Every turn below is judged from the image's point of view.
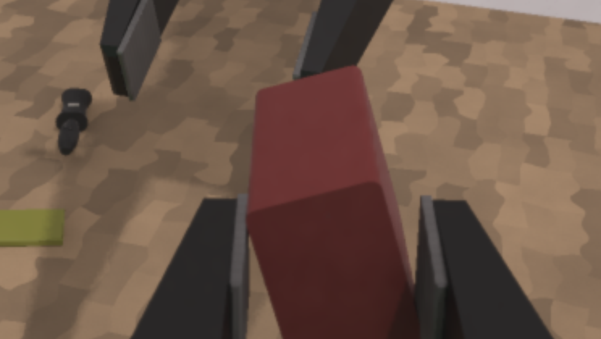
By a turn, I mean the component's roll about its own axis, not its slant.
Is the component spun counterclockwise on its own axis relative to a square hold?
yes
